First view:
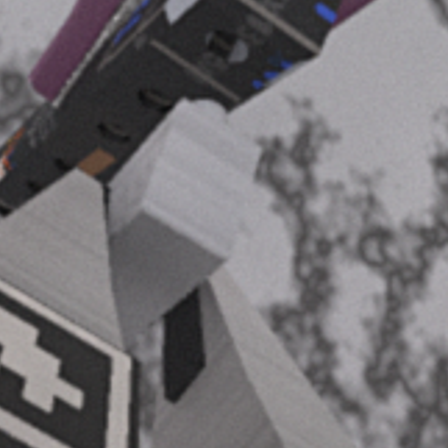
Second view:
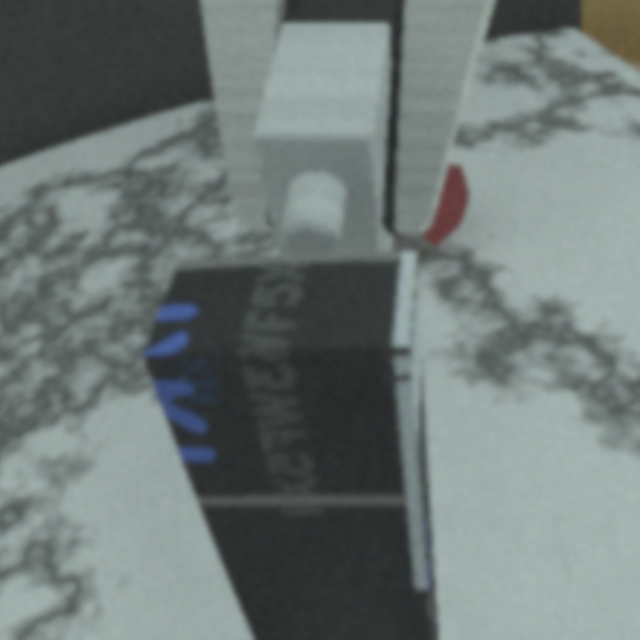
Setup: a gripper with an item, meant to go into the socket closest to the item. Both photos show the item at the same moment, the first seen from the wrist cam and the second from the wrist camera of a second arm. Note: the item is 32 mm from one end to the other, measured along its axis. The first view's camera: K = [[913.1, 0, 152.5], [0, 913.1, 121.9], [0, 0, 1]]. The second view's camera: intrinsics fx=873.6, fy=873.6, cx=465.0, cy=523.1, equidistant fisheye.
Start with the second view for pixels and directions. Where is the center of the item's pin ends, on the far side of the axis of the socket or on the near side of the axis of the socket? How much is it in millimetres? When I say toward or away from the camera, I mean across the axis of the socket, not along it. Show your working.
The second view: leading end at (319, 309), socket at (326, 407)
The first view: leading end at (166, 159), socket at (188, 76)
Let g be the gap along the axis, d the offset away from the second view's camera, and s the offset to the right in the second view
s ≈ -2.9 mm
In the second view it looks 12.6 mm out along the axis: 0.72 g - 0.69 d - 0.01 s = 12.6
In the first view it looks 14.3 mm out along the axis: 0.85 g + 0.53 d - 0.01 s = 14.3
Solving: g = 17.1 mm, d = -0.4 mm
Answer: 0.4 mm to the near side
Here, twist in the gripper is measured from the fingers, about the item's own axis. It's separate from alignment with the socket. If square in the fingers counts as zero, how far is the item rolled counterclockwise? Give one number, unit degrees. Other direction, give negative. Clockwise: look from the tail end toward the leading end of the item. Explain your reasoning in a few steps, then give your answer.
Across its leading end, its midline runs from (294, 308) to (345, 310)
Square in the fingers, that would run from (294, 309) to (345, 309)
So it's rolled about 1° counterclockwise
Answer: 1
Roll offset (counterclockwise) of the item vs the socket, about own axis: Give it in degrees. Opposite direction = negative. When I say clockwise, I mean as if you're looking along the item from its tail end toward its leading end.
4
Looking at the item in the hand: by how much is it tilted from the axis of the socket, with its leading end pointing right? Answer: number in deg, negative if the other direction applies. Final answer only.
2
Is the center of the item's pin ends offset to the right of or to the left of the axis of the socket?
Left
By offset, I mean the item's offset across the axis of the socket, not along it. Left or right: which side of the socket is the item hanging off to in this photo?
left
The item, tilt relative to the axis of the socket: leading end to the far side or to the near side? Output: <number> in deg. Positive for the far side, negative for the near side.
17
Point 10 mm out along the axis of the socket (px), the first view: (166, 120)
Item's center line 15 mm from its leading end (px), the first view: (141, 223)
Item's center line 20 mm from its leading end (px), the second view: (336, 194)
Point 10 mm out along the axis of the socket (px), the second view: (335, 350)
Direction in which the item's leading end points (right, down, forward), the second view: [-0.03, 0.94, -0.34]
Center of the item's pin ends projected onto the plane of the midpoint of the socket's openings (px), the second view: (302, 402)
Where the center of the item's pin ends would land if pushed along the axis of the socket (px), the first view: (203, 82)
